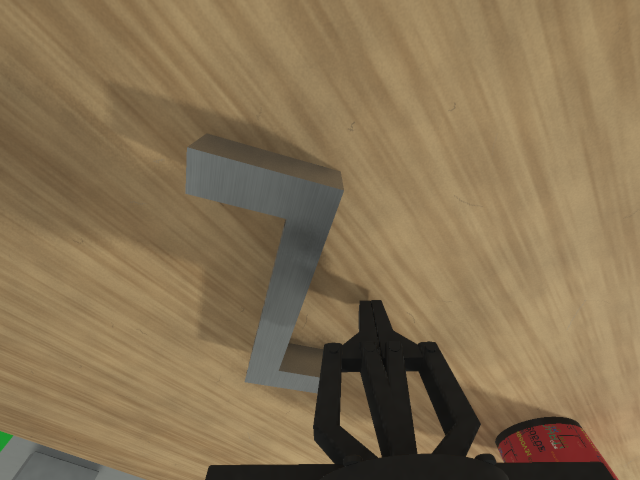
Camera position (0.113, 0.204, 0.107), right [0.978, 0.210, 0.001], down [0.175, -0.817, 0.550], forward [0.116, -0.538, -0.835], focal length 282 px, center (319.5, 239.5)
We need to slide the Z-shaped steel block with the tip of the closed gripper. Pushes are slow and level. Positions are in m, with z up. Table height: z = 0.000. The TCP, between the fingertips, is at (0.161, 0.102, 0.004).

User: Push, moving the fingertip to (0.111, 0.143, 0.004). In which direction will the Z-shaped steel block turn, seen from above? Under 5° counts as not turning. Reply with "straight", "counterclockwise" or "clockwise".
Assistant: counterclockwise
